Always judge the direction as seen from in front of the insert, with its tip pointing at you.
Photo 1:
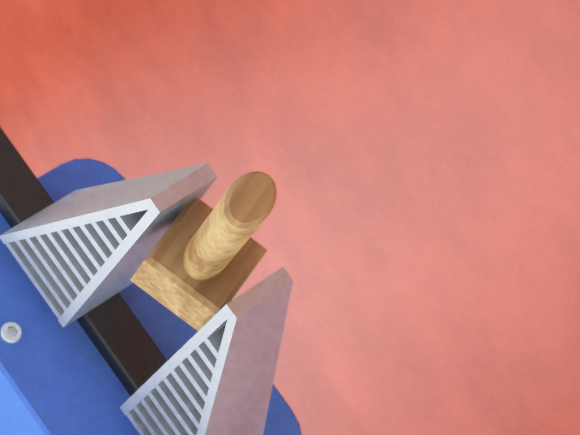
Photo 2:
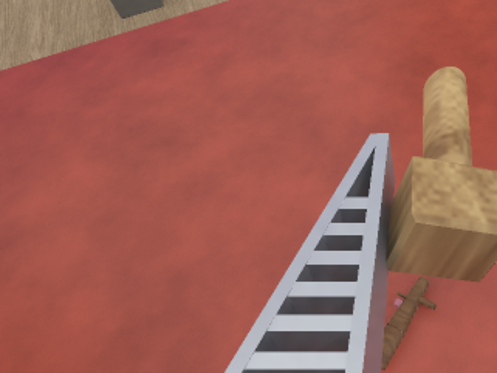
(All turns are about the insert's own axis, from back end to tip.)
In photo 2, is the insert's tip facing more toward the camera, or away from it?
Away
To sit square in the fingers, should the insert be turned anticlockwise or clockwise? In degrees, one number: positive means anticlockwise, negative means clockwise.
-18
